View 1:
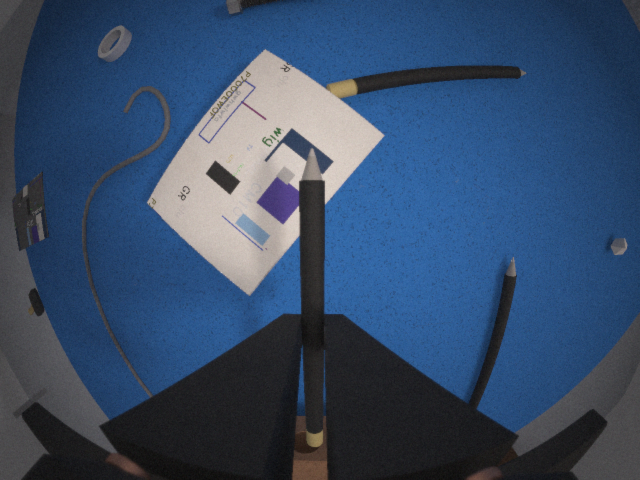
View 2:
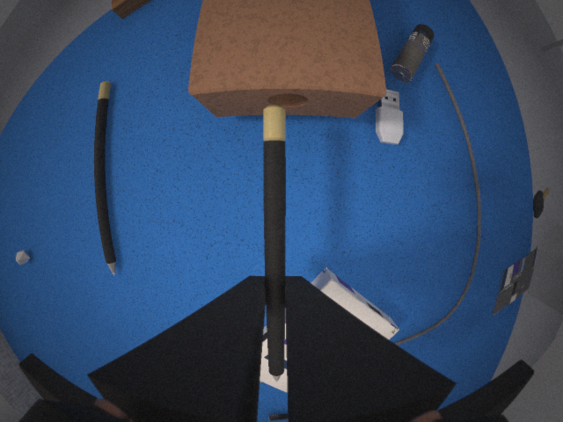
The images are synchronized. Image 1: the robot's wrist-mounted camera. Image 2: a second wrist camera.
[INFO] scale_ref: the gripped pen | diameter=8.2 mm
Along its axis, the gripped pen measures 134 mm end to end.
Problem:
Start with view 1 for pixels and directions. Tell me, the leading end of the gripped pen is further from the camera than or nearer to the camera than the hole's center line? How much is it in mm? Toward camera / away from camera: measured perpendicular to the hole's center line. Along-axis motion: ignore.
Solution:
Nearer, 3 mm
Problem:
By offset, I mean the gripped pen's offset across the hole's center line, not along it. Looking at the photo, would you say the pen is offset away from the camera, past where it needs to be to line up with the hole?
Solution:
No
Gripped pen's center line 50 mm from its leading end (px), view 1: [313, 374]
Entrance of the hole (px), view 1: [305, 442]
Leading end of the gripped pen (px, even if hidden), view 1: [314, 441]
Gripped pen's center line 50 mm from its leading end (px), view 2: [274, 239]
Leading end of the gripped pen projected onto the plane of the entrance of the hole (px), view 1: [314, 445]
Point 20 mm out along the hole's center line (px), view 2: [288, 150]
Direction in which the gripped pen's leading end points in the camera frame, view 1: [0.00, 0.99, 0.16]
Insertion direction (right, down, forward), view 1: [0.00, 0.99, 0.16]
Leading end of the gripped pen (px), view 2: [274, 107]
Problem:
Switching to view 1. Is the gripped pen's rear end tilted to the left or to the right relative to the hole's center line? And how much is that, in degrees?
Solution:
0°
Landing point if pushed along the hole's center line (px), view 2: [274, 98]
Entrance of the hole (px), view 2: [287, 100]
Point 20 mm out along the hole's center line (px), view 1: [303, 420]
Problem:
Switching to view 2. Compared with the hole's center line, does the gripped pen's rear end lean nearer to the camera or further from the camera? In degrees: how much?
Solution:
0°
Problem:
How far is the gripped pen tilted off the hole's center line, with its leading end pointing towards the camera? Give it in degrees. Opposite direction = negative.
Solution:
0
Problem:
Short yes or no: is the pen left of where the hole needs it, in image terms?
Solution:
Yes
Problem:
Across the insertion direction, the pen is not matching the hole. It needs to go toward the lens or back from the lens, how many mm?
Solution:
Back from the lens, 2 mm.
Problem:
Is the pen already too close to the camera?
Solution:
Yes
